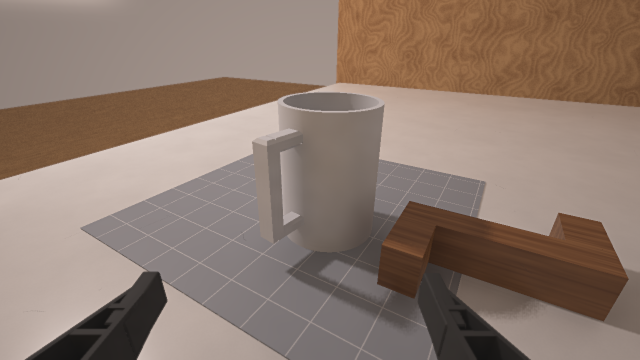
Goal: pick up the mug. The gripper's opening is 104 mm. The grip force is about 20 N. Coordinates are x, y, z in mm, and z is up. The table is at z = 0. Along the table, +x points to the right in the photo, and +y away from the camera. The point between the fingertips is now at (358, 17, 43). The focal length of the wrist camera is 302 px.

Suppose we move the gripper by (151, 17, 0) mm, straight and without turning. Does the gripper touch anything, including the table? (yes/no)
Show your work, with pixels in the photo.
Path of the gripper's tip: (292, 287) to (623, 261)
Height above the table: 43 mm to 43 mm
Nothing is in the way.
Answer: no

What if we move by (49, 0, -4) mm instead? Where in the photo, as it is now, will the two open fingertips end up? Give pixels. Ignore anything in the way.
(284, 294) and (535, 295)

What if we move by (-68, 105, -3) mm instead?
(138, 179) and (282, 180)

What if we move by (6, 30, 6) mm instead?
(203, 231) and (416, 232)

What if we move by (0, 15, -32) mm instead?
(192, 311) and (401, 312)
